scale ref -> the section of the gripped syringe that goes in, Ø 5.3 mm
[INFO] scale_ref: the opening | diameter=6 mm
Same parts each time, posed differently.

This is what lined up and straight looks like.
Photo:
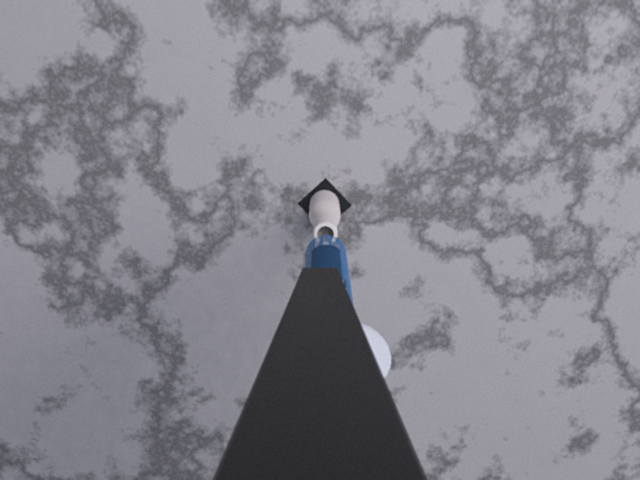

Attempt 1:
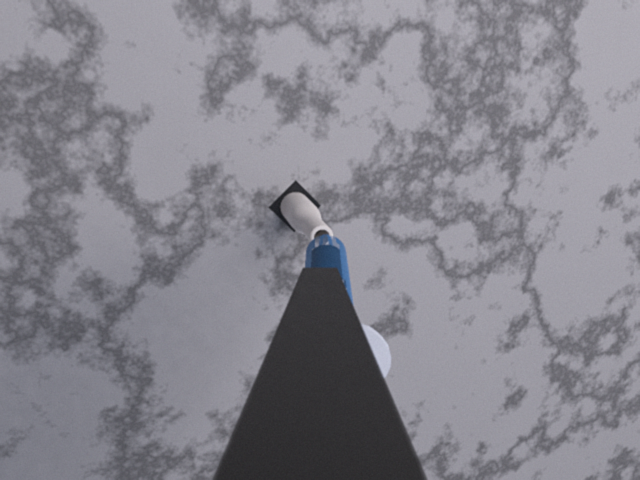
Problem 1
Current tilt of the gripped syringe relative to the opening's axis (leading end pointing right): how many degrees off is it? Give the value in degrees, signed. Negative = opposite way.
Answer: +16
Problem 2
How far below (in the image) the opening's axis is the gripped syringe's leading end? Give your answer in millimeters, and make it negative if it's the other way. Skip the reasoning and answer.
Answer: -2.0
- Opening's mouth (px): [321, 237]

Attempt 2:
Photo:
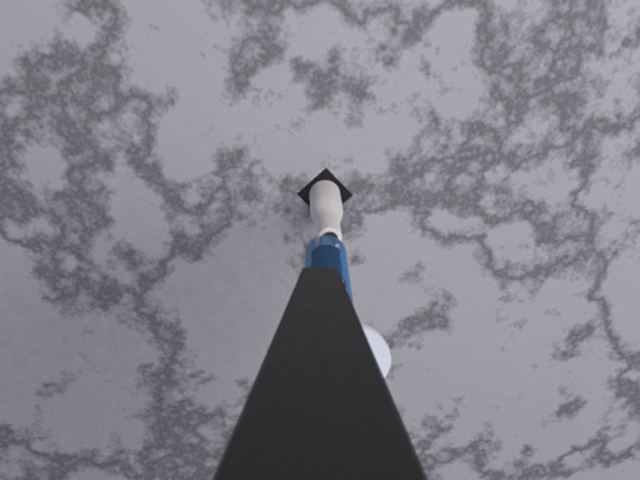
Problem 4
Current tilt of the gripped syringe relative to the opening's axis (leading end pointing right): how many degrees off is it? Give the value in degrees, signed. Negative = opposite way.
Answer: +1
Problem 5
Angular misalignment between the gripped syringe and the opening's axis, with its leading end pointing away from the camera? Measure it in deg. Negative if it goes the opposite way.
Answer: +8
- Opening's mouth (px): [329, 239]

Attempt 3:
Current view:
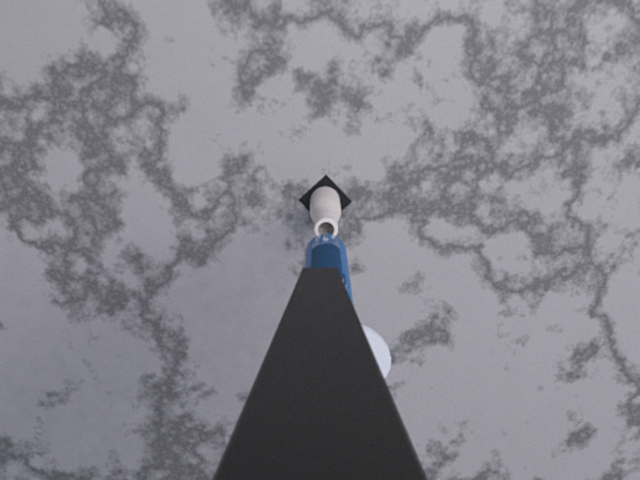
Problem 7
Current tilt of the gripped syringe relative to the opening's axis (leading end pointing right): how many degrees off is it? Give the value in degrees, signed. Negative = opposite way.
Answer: 0
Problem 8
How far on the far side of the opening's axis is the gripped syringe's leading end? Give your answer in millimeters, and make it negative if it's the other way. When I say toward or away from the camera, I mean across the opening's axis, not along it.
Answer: +0.2
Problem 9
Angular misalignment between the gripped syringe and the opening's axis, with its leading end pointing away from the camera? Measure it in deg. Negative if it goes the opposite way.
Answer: 0
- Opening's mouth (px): [326, 229]

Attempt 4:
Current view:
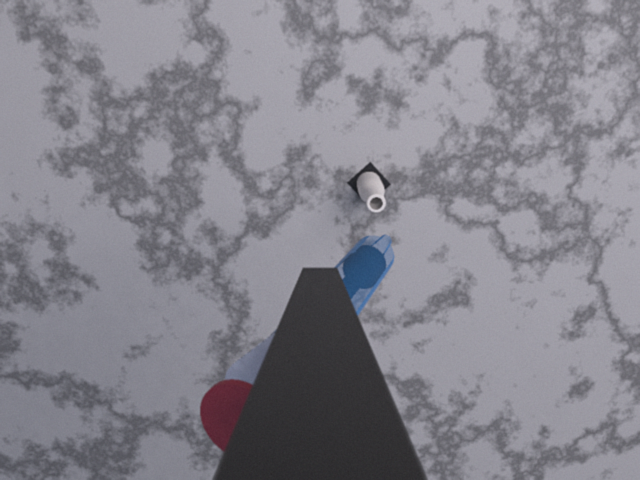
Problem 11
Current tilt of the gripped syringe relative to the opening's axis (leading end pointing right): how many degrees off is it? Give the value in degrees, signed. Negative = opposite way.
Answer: +20
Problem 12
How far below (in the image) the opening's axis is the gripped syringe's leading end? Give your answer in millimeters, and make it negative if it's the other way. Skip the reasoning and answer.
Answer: -3.9
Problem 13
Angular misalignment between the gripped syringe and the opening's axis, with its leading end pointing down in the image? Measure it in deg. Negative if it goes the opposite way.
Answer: -1
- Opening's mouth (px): [376, 203]

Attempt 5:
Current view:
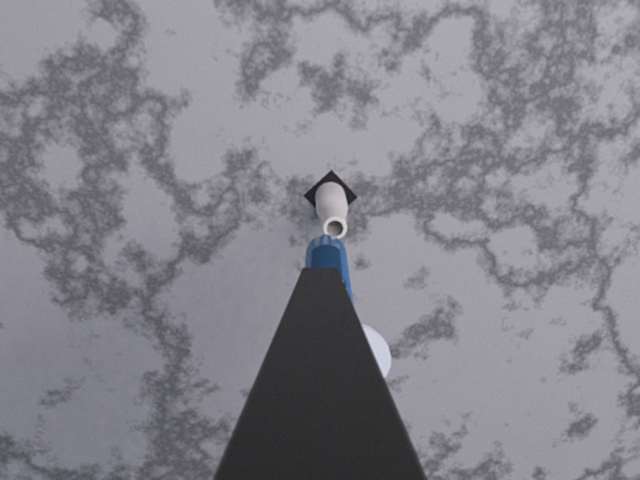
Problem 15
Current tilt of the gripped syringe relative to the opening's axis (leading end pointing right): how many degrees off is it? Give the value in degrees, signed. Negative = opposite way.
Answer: +1
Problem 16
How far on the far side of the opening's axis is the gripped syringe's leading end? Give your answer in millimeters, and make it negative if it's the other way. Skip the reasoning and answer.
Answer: +1.5
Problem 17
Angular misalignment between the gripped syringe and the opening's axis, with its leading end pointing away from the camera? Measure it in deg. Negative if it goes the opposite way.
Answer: +2
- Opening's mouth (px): [334, 228]

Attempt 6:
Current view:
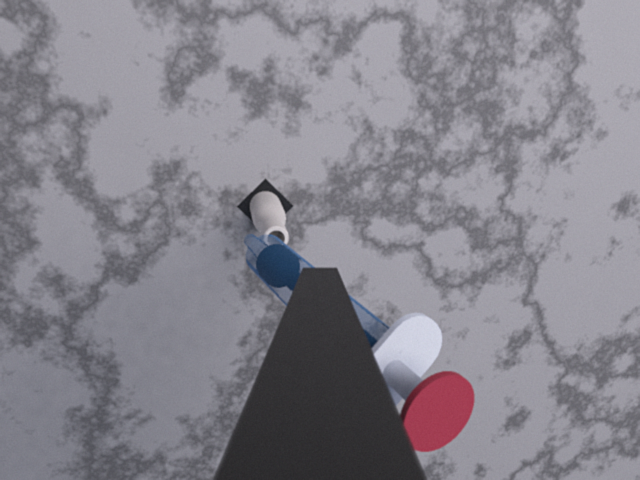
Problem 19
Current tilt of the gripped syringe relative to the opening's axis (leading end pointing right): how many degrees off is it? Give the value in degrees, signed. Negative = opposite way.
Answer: -15
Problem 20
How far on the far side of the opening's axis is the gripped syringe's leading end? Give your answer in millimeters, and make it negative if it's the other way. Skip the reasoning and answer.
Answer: -2.2
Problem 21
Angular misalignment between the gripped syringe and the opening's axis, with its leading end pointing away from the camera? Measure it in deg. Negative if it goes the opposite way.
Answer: -4
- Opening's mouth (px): [276, 238]

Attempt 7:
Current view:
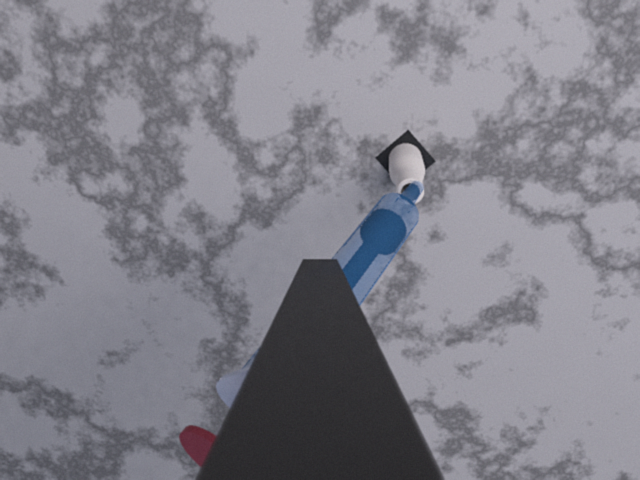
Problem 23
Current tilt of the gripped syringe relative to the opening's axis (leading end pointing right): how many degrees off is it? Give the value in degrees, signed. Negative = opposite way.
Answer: +28
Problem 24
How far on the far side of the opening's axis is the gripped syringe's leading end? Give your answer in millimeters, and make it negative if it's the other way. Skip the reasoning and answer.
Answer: -2.0
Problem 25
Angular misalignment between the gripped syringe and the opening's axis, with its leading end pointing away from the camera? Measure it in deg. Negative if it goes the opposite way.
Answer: -12
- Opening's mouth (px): [410, 192]
